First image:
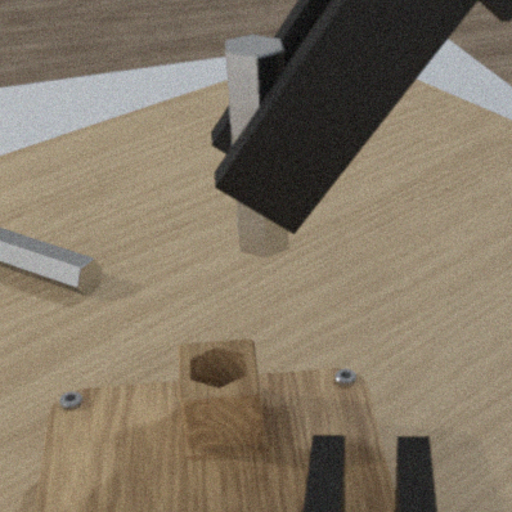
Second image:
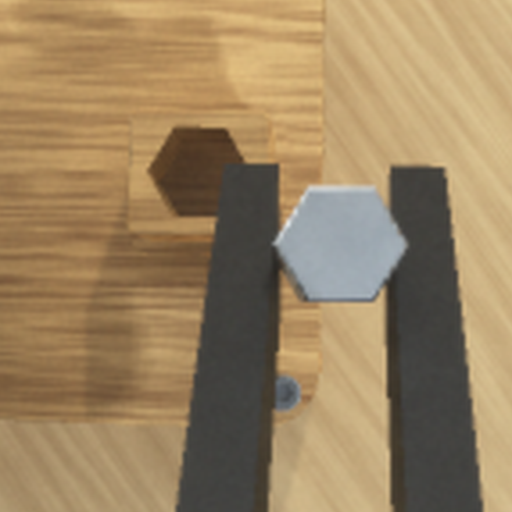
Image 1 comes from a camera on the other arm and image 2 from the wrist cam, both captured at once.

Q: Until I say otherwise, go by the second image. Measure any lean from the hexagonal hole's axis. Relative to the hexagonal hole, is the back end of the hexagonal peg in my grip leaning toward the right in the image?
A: Yes
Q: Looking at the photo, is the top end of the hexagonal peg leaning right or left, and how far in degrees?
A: Right, 2°
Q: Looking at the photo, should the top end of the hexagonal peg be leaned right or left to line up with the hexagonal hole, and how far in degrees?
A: Left, 2°
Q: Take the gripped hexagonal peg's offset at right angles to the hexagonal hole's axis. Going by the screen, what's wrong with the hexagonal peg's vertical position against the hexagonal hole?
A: It's low
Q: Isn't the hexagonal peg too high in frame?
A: No
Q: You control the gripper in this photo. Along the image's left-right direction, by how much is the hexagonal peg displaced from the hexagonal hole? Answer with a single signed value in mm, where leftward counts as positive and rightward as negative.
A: -18.3 mm
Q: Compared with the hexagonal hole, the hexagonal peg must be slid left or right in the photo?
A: Left
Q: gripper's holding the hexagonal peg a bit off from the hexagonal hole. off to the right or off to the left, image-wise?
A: to the right
